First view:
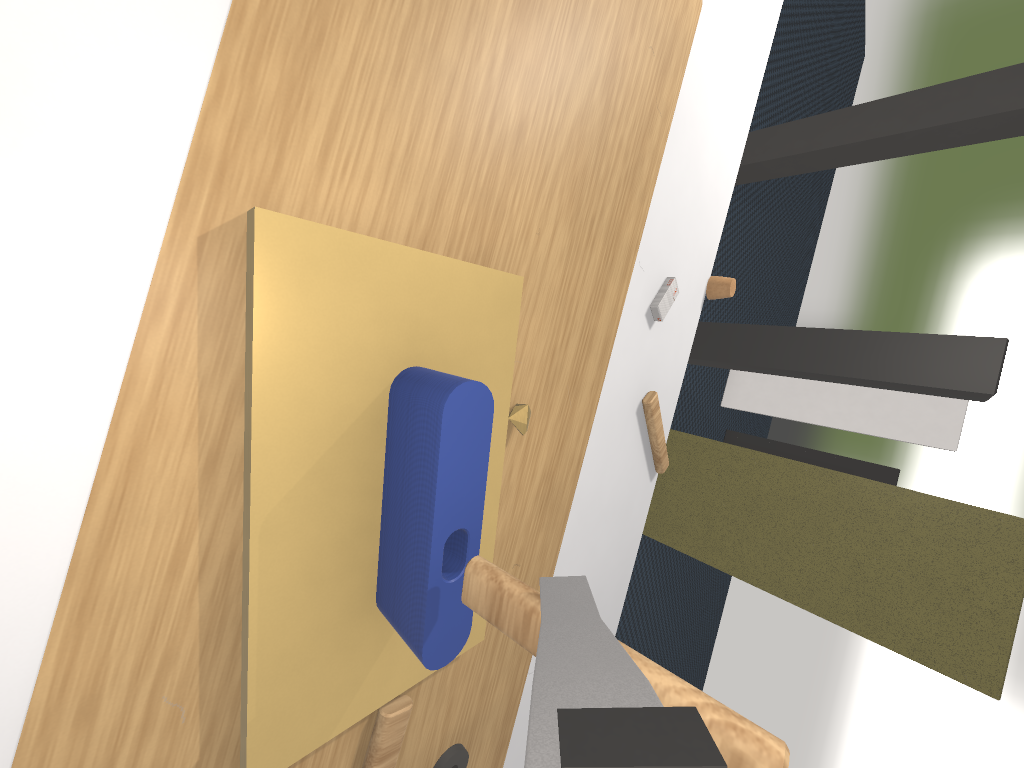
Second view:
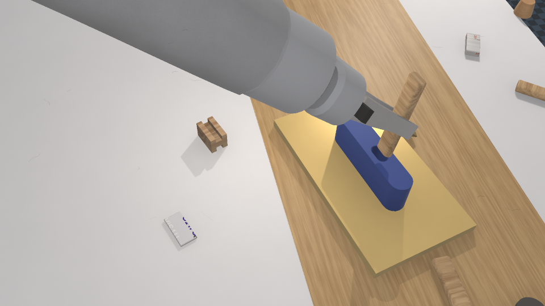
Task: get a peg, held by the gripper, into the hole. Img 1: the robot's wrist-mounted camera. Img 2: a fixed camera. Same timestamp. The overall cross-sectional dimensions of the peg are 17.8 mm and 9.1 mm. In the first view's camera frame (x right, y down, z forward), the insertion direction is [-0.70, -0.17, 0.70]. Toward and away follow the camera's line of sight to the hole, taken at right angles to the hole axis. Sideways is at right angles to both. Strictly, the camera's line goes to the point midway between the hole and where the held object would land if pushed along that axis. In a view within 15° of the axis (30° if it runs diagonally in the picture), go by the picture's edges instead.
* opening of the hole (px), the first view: (456, 555)
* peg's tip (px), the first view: (470, 578)
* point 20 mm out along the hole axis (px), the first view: (492, 584)
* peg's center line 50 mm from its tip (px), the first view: (602, 667)
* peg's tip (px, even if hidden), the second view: (384, 150)
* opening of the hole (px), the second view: (379, 153)
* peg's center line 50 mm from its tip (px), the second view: (401, 113)
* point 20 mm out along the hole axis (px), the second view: (383, 140)
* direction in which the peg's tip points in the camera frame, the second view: [-0.15, 0.65, 0.75]
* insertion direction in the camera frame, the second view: [-0.03, 0.62, 0.78]
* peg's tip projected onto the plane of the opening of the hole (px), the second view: (382, 156)
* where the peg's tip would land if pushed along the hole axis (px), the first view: (455, 566)
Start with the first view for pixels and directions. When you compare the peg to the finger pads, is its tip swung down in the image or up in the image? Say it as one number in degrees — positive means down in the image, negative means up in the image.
-15
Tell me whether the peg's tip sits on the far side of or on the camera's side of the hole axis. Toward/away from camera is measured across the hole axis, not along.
far side
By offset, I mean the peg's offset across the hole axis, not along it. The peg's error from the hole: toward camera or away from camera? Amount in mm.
Away from camera, 3 mm.
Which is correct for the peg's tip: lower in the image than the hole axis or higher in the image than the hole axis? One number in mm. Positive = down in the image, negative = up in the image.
3
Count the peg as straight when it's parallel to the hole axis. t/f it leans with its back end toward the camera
false
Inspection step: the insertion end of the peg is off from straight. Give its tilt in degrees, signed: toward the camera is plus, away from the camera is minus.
6°
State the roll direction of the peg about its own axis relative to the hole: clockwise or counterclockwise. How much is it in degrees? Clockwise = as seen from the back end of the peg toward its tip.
clockwise, 1 deg
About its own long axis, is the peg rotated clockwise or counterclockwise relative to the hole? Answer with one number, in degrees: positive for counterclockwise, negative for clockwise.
-1
